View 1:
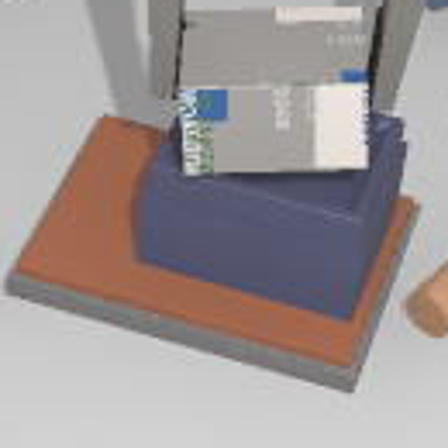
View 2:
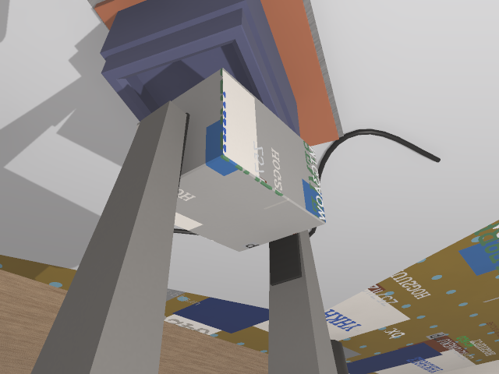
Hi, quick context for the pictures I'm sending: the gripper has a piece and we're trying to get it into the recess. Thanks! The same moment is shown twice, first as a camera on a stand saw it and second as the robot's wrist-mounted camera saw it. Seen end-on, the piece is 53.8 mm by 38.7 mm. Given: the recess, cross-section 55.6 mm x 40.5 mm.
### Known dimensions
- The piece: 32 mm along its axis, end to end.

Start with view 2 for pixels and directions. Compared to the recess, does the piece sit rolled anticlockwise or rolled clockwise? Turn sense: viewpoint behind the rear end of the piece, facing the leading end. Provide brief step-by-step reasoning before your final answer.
Across its leading end, its midline runs from (194, 156) to (274, 114)
Matched to the recess, that would run from (185, 148) to (281, 123)
So it's rolled about 18° anticlockwise
Final answer: Anticlockwise
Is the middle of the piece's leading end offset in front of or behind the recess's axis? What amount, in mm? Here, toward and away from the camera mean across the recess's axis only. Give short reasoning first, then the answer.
View 2: leading end at (231, 136), recess at (210, 122)
View 1: leading end at (275, 132), recess at (280, 141)
Let g be the gap along the axis, d the offset away from view 2's camera, and s the offset to the right in view 2
s ≈ 8.1 mm
In view 2 it looks 4.2 mm out along the axis: 0.69 g + 0.73 d - 0.03 s = 4.2
In view 1 it looks -2.1 mm across the axis (right is positive): -0.78 d - 0.62 s = -2.1
Solving: g = 10.4 mm, d = -3.7 mm
Final answer: 3.7 mm in front
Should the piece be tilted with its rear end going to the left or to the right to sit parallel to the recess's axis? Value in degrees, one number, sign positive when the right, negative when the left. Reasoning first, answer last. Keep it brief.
Leading end at (231, 136)
30 mm back along its center line: (232, 210)
If it were straight, that would be at (228, 204)
The difference has a component of 5.1 px to the right
At about 3.13 px/mm, that's 5.1 / 3.13 = 1.6 mm
Its rear end leans asin(1.6 / 30) = 3° that way, so its leading end points to the left
Final answer: -3
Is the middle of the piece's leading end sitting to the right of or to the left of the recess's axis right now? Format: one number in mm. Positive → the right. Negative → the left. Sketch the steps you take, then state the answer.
Leading end at (231, 136), recess at (210, 122)
Gap along the axis ≈ 10.6 mm
Pushed straight in, it lands at (232, 117)
Its miss has a component of 21.2 px to the right
Scale that way ≈ 2.61 px/mm
Offset = 21.2 / 2.61 = 8.1 mm
Final answer: 8.1
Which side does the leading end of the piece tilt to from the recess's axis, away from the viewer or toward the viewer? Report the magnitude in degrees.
7° toward
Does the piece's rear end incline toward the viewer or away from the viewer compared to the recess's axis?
Away
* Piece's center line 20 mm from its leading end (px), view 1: (273, 78)
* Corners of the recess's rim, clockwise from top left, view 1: (215, 79), (384, 125), (350, 205), (174, 157)
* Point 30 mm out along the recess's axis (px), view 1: (291, 64)
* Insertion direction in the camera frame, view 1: [-0.09, 0.70, 0.71]
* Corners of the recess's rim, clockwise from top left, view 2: (124, 82), (231, 46), (281, 155), (196, 176)
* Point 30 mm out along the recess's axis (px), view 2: (204, 183)
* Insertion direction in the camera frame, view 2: [0.00, -0.78, 0.63]
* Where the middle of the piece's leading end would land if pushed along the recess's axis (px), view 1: (271, 158)
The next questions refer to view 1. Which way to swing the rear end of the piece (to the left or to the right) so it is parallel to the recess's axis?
Right
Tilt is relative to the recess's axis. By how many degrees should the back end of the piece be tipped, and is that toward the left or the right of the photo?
7°, toward the right.
